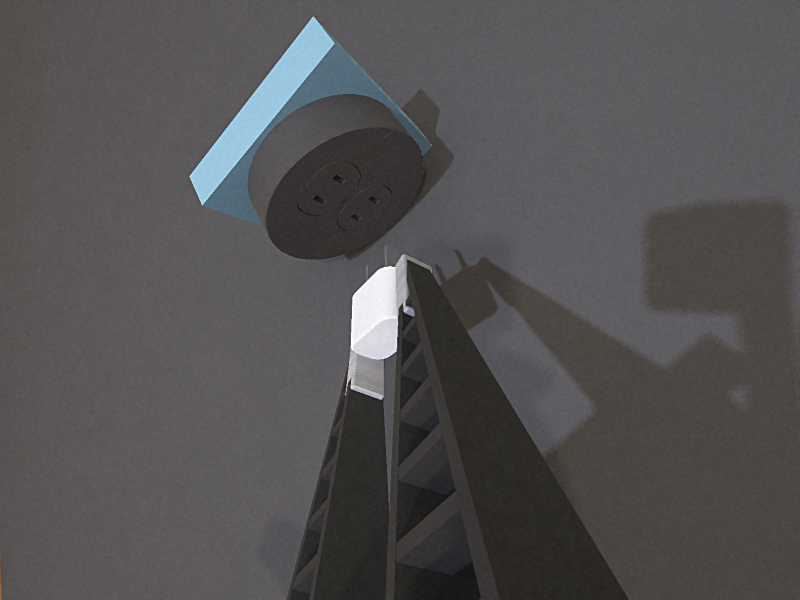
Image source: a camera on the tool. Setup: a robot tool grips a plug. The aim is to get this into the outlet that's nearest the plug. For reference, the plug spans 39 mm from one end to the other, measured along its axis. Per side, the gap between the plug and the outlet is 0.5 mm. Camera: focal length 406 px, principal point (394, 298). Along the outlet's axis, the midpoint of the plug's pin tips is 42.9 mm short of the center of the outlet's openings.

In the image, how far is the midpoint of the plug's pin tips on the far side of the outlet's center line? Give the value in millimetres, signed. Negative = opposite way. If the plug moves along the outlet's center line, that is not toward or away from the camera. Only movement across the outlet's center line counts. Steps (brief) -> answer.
Tip at (382, 258), outlet at (329, 190)
Gap along the axis ≈ 42.9 mm
Pushed straight in, it lands at (335, 183)
Its miss has a component of 1.9 px towards the camera
Scale that way ≈ 1.54 px/mm
Offset = 1.9 / 1.54 = 1.2 mm
Answer: -1.2
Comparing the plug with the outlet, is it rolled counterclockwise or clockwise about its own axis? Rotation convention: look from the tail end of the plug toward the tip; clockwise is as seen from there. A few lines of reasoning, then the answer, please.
Across its tip, its midline runs from (376, 254) to (389, 261)
Matched to the outlet, that would run from (377, 253) to (387, 262)
So it's rolled about 15° counterclockwise
Answer: Counterclockwise
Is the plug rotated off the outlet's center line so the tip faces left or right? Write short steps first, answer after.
Tip at (382, 258)
30 mm back along its center line: (384, 319)
If it were straight, that would be at (421, 319)
The difference has a component of 31.1 px left
At about 2.81 px/mm, that's 31.1 / 2.81 = 11.1 mm
Its tail end leans asin(11.1 / 30) = 22° that way, so its tip points right
Answer: Right
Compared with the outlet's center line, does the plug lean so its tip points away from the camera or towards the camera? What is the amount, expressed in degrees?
21° away
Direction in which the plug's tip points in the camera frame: [-0.04, -0.77, 0.63]
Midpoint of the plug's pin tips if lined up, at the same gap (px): (375, 264)
